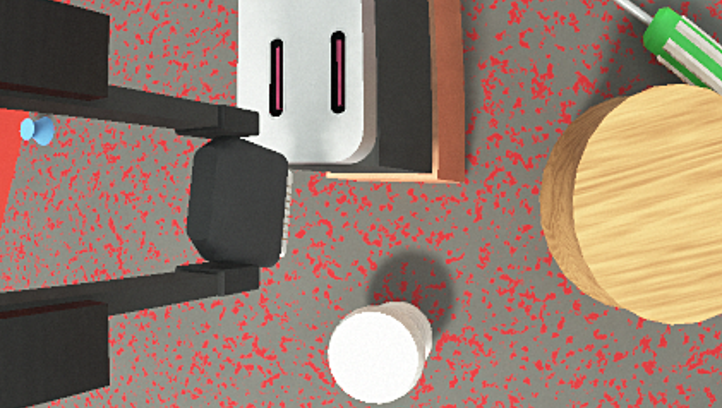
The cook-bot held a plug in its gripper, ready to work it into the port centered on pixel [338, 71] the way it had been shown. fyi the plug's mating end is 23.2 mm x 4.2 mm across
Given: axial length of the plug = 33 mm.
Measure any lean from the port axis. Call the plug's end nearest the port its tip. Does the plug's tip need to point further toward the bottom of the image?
No

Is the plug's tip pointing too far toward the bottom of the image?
Yes

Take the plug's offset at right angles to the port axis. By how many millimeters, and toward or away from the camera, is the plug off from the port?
2.6 mm away from the camera.

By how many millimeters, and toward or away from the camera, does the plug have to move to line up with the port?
2.6 mm toward the camera.

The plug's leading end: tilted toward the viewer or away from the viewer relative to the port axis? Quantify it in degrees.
6° toward

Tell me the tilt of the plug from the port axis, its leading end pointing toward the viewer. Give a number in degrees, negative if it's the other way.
6

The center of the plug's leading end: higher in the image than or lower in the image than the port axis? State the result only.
lower

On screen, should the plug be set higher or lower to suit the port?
higher
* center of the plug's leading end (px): [283, 213]
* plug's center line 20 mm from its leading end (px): [237, 201]
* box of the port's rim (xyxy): [330, 31, 346, 113]
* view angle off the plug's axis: 35°
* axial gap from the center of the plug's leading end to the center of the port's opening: 12.2 mm
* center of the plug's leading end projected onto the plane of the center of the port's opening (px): [304, 212]
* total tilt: 10°
